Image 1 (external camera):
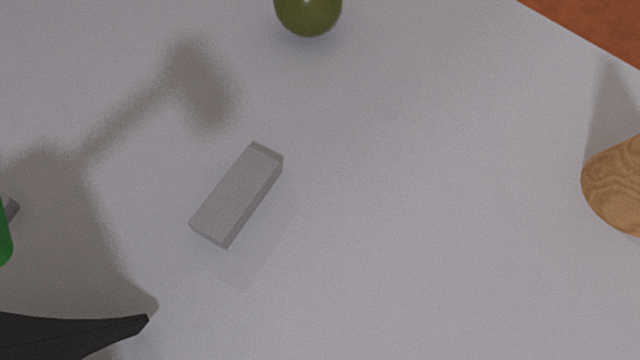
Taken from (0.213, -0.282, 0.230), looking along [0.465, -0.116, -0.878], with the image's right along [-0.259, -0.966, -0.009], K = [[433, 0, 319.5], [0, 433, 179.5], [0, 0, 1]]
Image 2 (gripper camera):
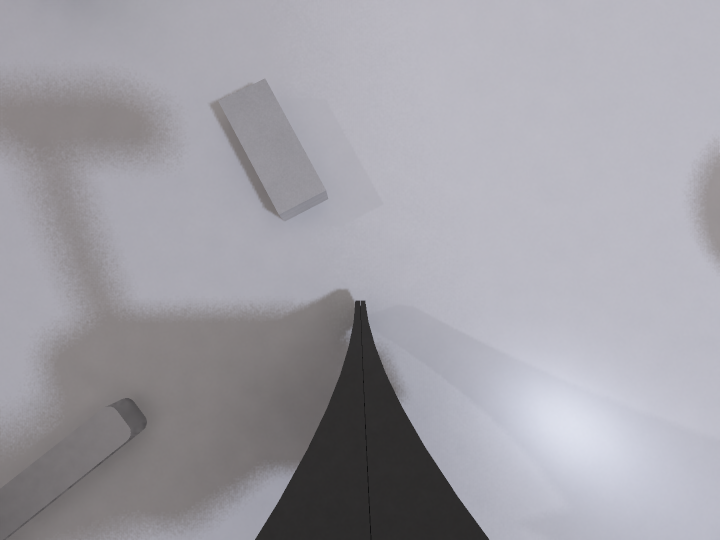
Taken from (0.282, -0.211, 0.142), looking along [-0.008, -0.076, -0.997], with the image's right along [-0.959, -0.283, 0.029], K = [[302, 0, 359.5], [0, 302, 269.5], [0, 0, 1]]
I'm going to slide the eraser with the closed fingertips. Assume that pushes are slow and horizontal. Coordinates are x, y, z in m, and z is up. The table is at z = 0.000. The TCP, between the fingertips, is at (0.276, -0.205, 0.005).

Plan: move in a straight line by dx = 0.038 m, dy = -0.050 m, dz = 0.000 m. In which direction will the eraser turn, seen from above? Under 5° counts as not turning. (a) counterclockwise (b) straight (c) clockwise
a
